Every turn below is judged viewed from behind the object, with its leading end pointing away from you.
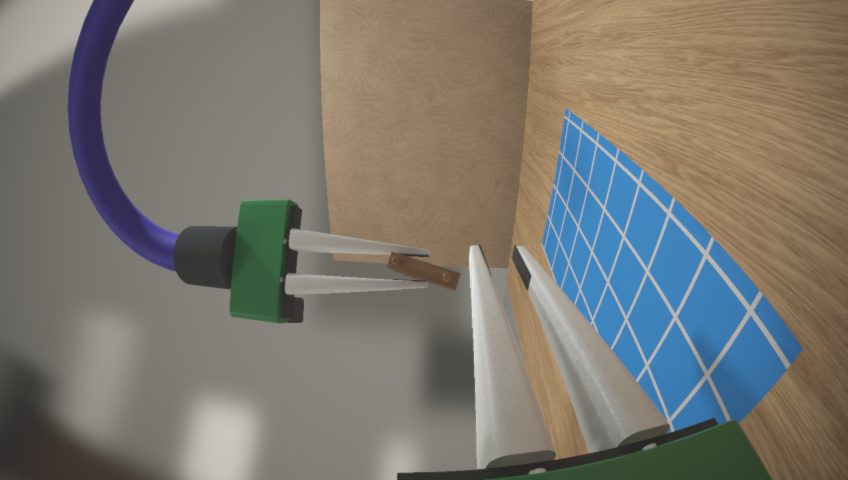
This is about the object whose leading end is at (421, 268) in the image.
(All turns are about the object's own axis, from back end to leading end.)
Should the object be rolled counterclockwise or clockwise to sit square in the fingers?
clockwise
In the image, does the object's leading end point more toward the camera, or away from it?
toward
